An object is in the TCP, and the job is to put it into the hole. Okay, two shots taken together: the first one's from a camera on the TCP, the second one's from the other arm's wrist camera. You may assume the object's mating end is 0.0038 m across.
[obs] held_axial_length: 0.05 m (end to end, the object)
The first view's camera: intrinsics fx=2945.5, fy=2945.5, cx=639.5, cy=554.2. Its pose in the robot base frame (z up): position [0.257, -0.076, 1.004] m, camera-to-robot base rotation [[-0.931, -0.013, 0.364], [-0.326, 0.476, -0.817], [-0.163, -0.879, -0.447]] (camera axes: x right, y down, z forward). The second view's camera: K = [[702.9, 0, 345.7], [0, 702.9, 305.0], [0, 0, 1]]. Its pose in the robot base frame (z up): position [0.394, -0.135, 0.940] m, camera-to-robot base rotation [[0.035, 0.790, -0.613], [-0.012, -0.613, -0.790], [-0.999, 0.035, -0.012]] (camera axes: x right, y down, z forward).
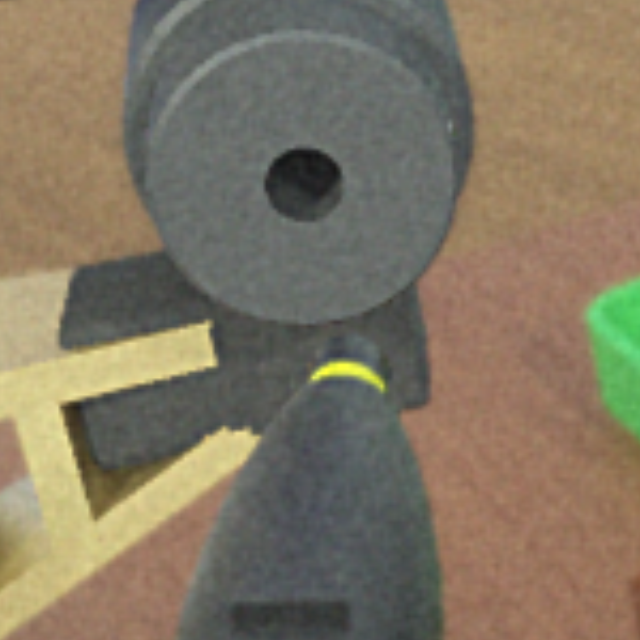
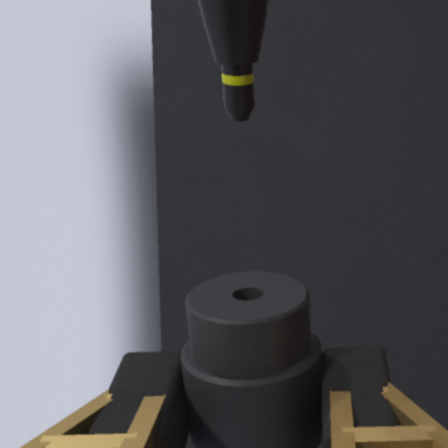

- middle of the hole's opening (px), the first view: [304, 184]
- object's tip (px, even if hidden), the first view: [351, 356]
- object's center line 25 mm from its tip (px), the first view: [314, 628]
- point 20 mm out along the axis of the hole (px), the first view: [316, 325]
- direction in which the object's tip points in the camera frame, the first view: [-0.03, -0.49, 0.87]
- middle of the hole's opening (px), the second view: [247, 294]
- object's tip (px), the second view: [240, 118]
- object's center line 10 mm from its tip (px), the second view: [235, 35]
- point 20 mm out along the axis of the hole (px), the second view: [237, 150]
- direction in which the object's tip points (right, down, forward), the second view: [-0.03, 0.85, 0.53]
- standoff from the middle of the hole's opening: 23.6 mm
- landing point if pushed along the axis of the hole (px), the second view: [251, 289]
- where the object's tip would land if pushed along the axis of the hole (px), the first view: [333, 186]
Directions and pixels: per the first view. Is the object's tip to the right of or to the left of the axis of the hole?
right
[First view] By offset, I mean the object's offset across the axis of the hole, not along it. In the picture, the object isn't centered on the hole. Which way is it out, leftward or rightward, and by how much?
Rightward, 1.5 mm
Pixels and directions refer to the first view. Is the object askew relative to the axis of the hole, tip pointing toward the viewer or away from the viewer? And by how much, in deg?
toward, 2°
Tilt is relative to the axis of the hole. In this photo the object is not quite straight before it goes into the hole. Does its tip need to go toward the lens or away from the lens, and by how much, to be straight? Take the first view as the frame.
Away from the lens, 2°
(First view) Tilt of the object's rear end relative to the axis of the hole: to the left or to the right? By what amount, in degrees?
left, 6°
